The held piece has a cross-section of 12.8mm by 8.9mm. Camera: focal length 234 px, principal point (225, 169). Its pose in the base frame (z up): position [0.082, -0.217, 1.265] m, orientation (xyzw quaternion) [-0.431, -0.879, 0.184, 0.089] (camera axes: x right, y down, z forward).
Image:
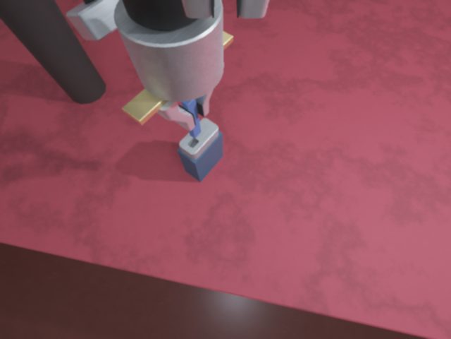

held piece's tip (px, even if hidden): (195, 133)
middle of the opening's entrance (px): (193, 142)
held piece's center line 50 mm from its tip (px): (189, 106)
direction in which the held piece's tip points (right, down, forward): [0.00, 0.40, 0.92]
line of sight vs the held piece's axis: 33 degrees
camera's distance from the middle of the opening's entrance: 32.0 cm
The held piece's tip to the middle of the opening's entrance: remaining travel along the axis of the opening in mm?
Hard to tell at this size: about 17 to 50 mm. A closer look would help.
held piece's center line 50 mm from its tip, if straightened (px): (189, 106)
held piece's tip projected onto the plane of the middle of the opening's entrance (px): (198, 146)
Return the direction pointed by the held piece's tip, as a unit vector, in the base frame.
[0.00, 0.00, -1.00]
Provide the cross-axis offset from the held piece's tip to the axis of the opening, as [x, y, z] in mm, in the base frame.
[-0.1, -9.1, 0.0]
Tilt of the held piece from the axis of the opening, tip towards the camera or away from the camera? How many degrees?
0 degrees
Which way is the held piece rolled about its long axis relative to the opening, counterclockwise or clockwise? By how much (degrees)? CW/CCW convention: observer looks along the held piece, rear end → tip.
Can't tell exactly from this view: somewhere between 9 degrees clockwise and 20 degrees counterclockwise. A closer look or another angle would help.
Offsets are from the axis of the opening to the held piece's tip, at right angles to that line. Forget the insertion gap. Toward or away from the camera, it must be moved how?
Away from the camera
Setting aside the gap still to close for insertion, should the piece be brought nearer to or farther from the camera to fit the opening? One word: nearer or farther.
farther
